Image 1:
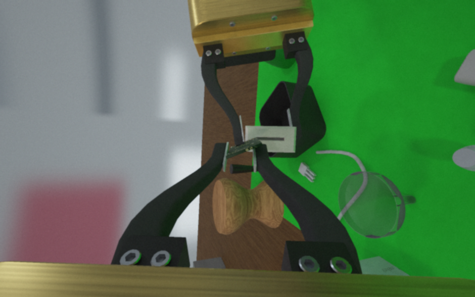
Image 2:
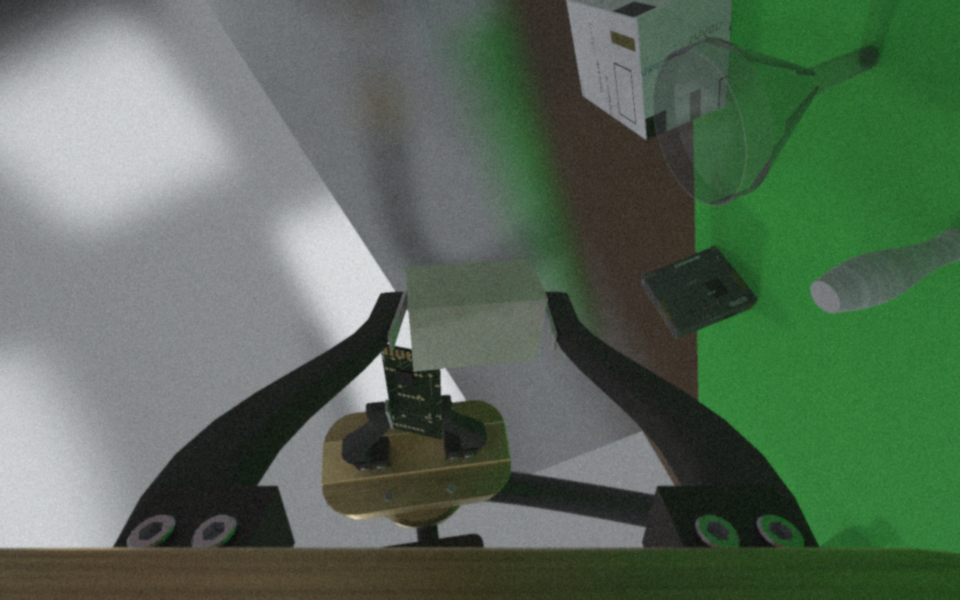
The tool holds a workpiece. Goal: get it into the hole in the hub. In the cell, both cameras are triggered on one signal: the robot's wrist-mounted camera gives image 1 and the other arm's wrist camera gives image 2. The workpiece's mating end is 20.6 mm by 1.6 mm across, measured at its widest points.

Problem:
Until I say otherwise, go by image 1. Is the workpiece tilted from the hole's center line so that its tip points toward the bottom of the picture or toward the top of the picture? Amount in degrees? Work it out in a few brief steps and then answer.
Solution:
Tip at (244, 142)
30 mm back along its center line: (244, 147)
If it were straight, that would be at (244, 147)
The difference has a component of 0.0 px toward the bottom of the picture
At about 1.61 px/mm, that's 0.0 / 1.61 = 0.0 mm
Its rear end leans asin(0.0 / 30) = 0° that way
Answer: 0°
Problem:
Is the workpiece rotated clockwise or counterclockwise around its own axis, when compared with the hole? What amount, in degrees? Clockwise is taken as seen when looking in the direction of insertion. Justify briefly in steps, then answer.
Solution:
Across its tip, its midline runs from (231, 147) to (256, 138)
Matched to the hole, that would run from (230, 142) to (257, 143)
So it's rolled about 22° counterclockwise
Answer: 22° counterclockwise
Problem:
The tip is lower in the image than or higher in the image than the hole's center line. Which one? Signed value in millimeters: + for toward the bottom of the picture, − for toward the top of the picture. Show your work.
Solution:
Tip at (244, 142), hole at (270, 138)
Gap along the axis ≈ 1.9 mm
Pushed straight in, it lands at (244, 142)
Its miss has a component of 3.9 px toward the bottom of the picture
Scale that way ≈ 1.3 px/mm
Offset = 3.9 / 1.3 = 3.0 mm
Answer: 3.0
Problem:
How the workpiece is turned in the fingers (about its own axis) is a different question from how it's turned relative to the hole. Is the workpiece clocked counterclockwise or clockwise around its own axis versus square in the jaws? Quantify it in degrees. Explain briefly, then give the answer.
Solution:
Across its tip, its midline runs from (231, 147) to (256, 138)
Square in the fingers, that would run from (230, 142) to (257, 143)
So it's rolled about 22° counterclockwise
Answer: 22° counterclockwise
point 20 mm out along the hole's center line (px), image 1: (274, 140)
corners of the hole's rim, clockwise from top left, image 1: (256, 137), (284, 137), (284, 140), (256, 140)
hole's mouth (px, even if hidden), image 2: (470, 347)
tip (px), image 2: (409, 349)
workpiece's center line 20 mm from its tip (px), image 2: (413, 388)
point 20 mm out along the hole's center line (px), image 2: (469, 386)
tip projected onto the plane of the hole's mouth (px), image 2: (409, 345)
